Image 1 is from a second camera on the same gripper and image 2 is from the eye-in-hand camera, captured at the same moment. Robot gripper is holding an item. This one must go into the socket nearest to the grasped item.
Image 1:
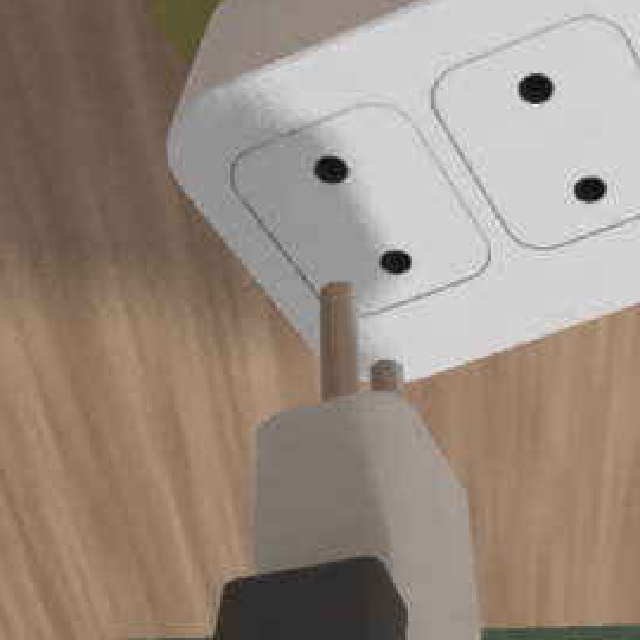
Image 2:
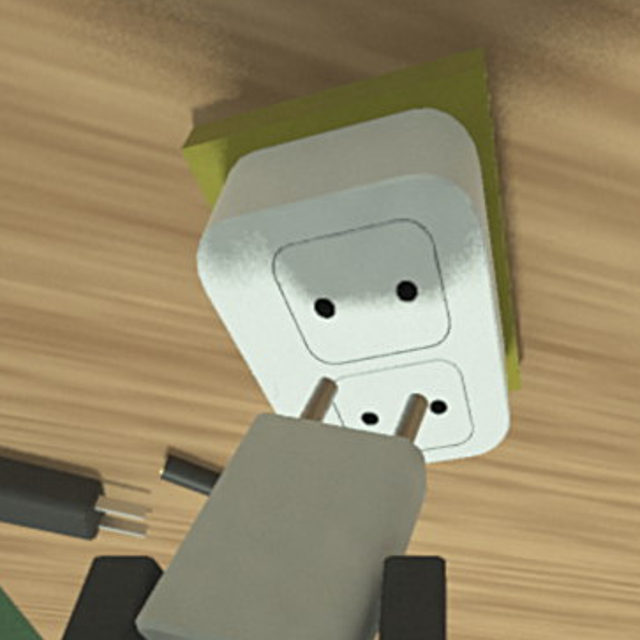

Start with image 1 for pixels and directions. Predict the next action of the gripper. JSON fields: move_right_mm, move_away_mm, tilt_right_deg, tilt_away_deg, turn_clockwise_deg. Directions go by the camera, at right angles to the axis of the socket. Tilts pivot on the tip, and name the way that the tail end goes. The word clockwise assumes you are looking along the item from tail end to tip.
{"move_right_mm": -1.6, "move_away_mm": 4.3, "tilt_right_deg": -8, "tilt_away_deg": -12, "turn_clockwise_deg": -12}

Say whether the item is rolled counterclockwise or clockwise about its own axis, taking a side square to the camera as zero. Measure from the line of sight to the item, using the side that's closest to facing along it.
counterclockwise
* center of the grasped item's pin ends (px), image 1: (363,328)
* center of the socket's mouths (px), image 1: (364,217)
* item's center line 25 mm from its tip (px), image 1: (371,522)
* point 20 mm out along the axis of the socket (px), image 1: (352,314)
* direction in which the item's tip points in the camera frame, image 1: [-0.14, -0.76, 0.64]
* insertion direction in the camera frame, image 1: [-0.05, -0.59, 0.80]
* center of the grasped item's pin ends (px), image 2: (373,392)
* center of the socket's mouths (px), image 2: (365,300)
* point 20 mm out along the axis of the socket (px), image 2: (357,357)
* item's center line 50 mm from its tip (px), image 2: (276,601)
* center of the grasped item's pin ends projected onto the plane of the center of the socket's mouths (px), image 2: (382,313)
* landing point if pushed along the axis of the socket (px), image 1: (378,195)

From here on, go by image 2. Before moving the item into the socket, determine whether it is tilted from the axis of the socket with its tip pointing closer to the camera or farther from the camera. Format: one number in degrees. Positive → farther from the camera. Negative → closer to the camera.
-5.8

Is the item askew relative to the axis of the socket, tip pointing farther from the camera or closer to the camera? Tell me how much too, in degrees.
closer, 5.8°
